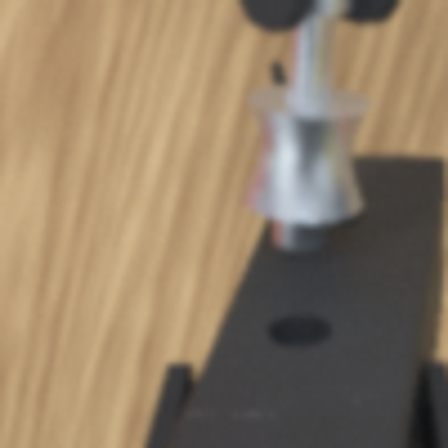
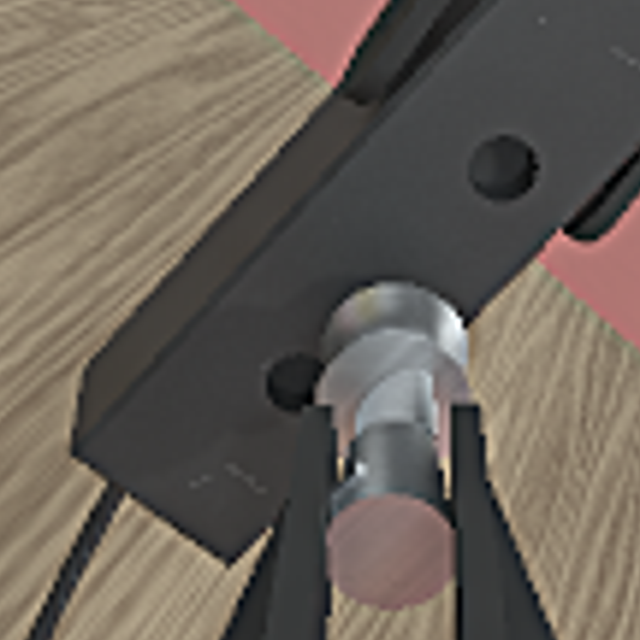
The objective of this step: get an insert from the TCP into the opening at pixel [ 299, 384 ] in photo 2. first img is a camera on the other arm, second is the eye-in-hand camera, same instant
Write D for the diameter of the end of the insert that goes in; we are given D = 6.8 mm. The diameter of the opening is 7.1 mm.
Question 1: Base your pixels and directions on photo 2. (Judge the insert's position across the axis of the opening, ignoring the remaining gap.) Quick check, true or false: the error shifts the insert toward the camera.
True
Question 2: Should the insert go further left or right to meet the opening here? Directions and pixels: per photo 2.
left
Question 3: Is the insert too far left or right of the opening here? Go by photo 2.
right
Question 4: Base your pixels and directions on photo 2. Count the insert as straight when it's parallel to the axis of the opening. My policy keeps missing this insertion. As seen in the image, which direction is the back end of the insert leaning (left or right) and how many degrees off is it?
Left, 6 degrees
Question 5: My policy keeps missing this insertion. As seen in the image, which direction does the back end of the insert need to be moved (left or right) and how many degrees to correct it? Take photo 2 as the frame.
Right, 6 degrees
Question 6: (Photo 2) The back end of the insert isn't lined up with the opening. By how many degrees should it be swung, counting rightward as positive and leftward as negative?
+6°
